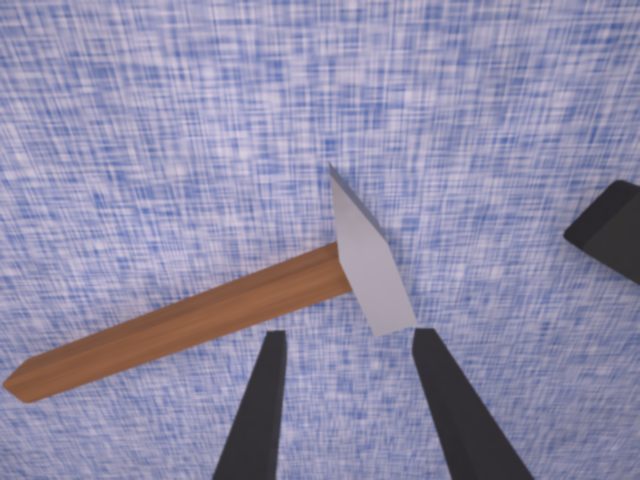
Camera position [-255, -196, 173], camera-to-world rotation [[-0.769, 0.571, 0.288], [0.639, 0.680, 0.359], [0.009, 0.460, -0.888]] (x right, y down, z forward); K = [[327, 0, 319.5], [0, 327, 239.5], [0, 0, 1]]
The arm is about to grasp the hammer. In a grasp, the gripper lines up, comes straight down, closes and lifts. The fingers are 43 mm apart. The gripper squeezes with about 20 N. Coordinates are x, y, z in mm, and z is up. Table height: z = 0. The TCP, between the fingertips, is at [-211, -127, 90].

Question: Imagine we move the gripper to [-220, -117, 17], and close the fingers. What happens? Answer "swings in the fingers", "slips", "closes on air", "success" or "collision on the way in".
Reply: success

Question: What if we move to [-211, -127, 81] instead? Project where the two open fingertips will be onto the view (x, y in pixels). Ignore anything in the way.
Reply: [288, 322] and [406, 321]

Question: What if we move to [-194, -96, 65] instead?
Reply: [309, 355] and [402, 354]

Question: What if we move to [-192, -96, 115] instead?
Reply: [303, 478] and [435, 476]

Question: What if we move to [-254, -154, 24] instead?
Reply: [328, 154] and [423, 152]
